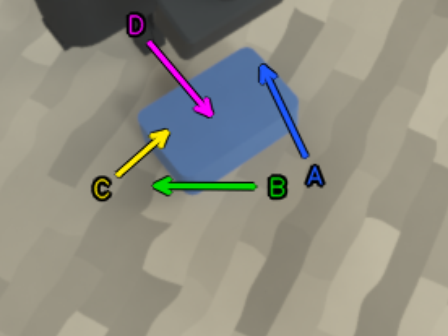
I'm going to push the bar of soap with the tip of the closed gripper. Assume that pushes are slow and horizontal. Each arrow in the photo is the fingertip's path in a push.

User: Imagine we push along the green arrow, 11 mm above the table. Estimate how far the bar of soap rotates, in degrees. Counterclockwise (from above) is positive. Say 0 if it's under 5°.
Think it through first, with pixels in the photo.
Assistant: The push goes from (253, 186) to (155, 185).
In the photo, it goes mostly left.
The center of mass is at (220, 119).
The push's line passes below the center of mass.
Pushing left, below the center of mass, turns it clockwise.
Answer: -19
